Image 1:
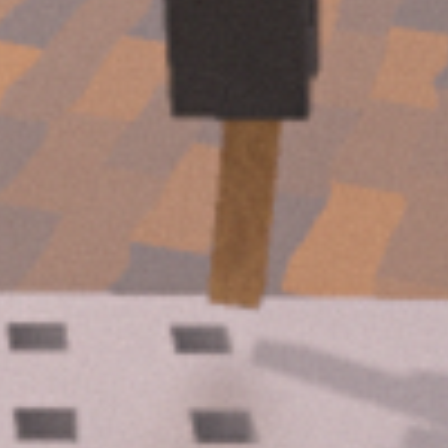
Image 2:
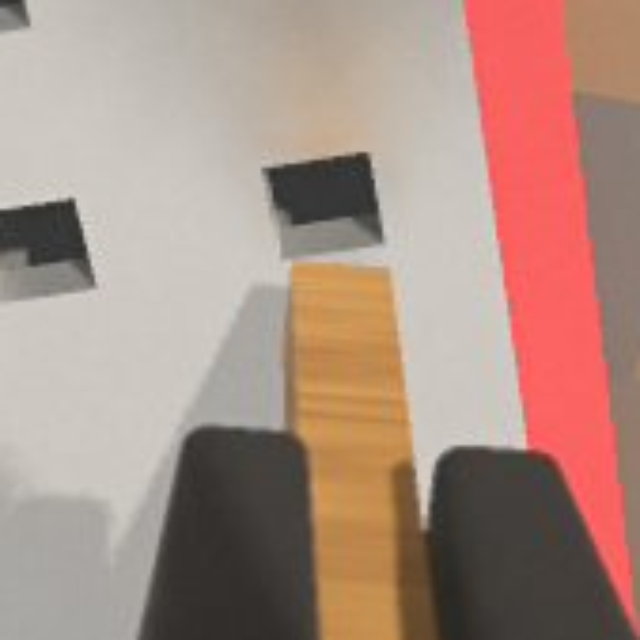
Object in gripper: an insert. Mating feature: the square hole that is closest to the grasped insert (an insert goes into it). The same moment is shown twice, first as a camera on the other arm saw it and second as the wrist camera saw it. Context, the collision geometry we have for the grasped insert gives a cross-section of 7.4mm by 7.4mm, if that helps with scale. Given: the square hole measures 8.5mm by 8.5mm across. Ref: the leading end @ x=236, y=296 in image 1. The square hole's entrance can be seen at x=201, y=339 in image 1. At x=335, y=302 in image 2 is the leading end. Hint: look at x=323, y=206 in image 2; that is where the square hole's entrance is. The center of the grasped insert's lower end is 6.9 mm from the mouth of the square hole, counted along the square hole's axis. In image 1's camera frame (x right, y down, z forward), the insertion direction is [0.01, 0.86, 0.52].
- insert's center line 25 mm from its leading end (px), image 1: x=252, y=132
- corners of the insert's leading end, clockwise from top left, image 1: x=216, y=282, x=261, y=289, x=256, y=310, x=210, y=303
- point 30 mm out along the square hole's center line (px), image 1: x=219, y=144
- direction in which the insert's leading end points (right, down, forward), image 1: [0.01, 0.86, 0.52]
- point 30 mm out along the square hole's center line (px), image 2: x=340, y=443
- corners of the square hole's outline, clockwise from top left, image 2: x=261, y=168, x=369, y=151, x=385, y=244, x=279, y=260
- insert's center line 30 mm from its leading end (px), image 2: x=355, y=569
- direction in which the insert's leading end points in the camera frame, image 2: [0.02, -0.43, 0.90]
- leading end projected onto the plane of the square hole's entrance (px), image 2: x=331, y=254
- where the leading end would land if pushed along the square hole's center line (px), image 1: x=231, y=339

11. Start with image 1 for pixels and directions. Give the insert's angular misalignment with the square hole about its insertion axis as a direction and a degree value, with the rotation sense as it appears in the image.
clockwise 15.3 deg

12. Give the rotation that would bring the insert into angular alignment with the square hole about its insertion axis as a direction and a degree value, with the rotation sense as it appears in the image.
anticlockwise 15.3 deg
